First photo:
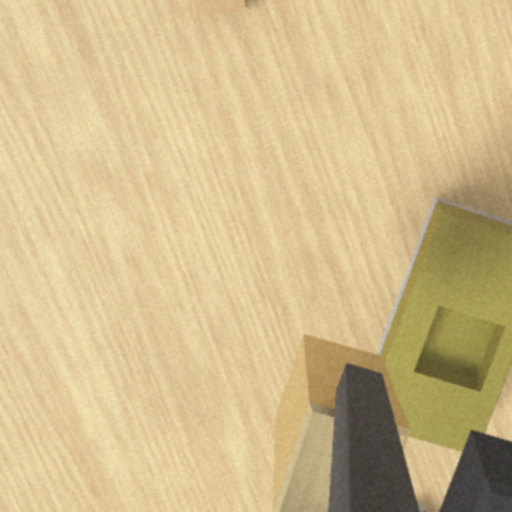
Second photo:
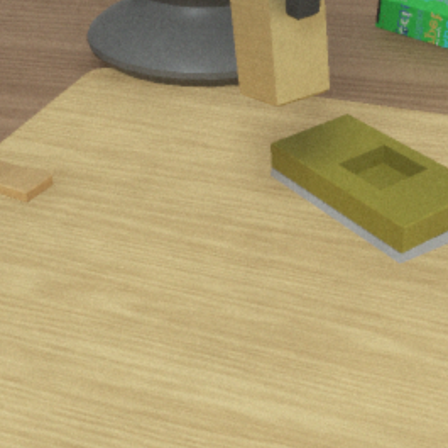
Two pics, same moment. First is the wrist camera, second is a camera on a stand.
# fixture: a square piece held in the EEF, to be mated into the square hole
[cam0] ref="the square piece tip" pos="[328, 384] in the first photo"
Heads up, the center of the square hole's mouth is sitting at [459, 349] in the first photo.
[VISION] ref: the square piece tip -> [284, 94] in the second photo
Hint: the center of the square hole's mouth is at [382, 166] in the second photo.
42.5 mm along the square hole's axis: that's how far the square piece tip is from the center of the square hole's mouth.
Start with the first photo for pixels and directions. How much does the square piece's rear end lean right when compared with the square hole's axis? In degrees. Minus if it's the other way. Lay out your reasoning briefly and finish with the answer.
Tip at [328, 384]
10 mm back along its center line: [332, 403]
If it were straight, that would be at [328, 409]
The difference has a component of 5.0 px right
At about 4.38 px/mm, that's 5.0 / 4.38 = 1.1 mm
Its rear end leans asin(1.1 / 10) = 6° that way, so its tip points left
=> +6
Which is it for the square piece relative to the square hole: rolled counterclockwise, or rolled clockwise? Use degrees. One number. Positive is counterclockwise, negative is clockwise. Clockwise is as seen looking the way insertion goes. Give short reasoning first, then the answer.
Across its tip, its midline runs from [293, 374] to [364, 393]
Matched to the square hole, that would run from [293, 374] to [364, 393]
So it's rolled about 0°
=> 0
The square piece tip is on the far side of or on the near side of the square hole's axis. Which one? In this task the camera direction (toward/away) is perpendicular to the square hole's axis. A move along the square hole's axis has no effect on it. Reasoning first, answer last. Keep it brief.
The first photo: tip at [328, 384], square hole at [459, 349]
The second photo: tip at [284, 94], square hole at [382, 166]
Let g be the gap along the axis, d the offset away from the first photo's camera, and s the offset to the right in the first photo
s ≈ -37.6 mm
In the first photo it looks -3.1 mm out along the axis: 0.51 g + 0.85 d + 0.14 s = -3.1
In the second photo it looks 21.4 mm out along the axis: 0.86 g - 0.14 d + 0.49 s = 21.4
Solving: g = 42.6 mm, d = -23.0 mm
=> near side
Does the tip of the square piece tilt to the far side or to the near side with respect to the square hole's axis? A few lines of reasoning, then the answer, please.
Tip at [328, 384]
10 mm back along its center line: [332, 403]
If it were straight, that would be at [328, 409]
The difference has a component of 5.0 px to the near side
At about 4.06 px/mm, that's 5.0 / 4.06 = 1.2 mm
Its rear end leans asin(1.2 / 10) = 7° that way, so its tip points to the far side
=> far side
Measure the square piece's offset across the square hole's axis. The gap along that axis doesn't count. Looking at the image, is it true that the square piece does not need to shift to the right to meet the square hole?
No
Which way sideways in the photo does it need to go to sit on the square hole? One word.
right
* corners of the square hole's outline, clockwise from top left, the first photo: [438, 305], [505, 326], [480, 392], [413, 371]
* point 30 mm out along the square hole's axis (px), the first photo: [480, 407]
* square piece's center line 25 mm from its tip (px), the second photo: [278, 14]
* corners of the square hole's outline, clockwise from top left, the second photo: [338, 164], [384, 144], [428, 168], [380, 190]
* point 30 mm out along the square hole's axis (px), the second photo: [387, 92]
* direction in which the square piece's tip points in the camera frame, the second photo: [0.11, 0.89, 0.45]
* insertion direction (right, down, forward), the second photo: [0.05, 0.81, 0.59]
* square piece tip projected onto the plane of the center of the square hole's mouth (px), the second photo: [285, 205]
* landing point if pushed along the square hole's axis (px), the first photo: [331, 305]
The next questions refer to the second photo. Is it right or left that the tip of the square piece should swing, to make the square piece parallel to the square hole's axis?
left
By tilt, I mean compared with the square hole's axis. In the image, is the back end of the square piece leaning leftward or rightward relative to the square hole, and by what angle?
Leftward, 4°
